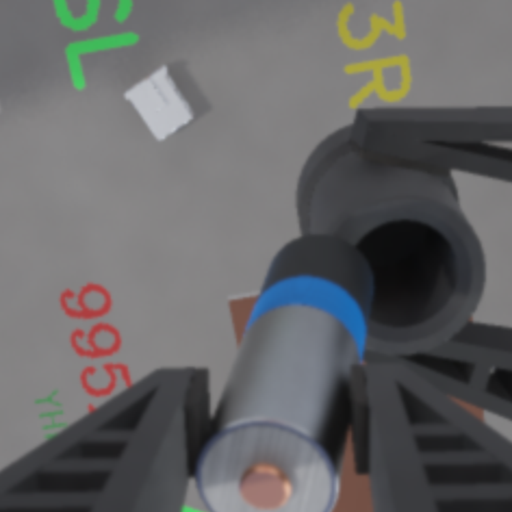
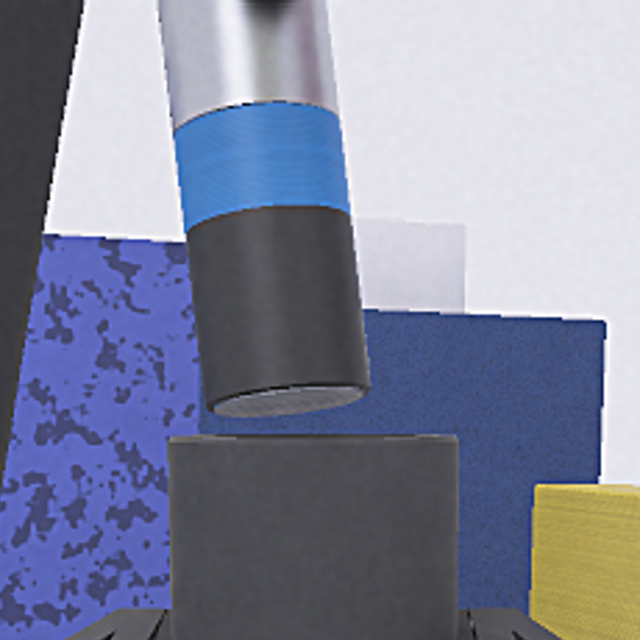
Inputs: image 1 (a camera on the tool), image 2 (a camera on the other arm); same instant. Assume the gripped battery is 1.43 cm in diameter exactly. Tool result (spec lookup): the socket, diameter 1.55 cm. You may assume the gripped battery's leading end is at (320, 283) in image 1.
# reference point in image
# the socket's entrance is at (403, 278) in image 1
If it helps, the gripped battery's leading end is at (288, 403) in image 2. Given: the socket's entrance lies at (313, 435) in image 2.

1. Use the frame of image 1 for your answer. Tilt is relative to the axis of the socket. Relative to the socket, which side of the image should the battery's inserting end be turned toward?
Left

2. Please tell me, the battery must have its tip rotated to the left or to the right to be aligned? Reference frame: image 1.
To the left.

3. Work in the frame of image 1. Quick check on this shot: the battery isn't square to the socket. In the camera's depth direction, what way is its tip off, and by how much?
Toward the camera, 2°

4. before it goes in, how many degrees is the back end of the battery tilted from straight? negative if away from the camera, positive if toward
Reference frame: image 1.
-2°

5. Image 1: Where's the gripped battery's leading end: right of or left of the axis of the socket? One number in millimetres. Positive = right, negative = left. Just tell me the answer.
-10.9

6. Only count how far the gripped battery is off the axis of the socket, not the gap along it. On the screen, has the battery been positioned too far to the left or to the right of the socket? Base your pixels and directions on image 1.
It has been positioned too far to the left.

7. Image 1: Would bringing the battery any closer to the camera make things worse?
Yes
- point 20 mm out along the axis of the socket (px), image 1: (423, 330)
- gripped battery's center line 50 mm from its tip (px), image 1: (265, 483)
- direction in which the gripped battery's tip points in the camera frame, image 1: [0.12, -0.50, 0.86]
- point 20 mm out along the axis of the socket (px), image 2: (312, 170)
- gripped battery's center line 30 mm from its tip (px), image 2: (247, 50)
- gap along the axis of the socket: 2.5 mm
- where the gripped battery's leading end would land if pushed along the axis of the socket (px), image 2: (289, 433)
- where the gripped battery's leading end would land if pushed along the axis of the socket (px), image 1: (319, 277)

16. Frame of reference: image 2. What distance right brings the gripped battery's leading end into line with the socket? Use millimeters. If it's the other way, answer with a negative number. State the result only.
2.0

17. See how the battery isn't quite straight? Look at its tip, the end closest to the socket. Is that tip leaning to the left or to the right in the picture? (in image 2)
Right
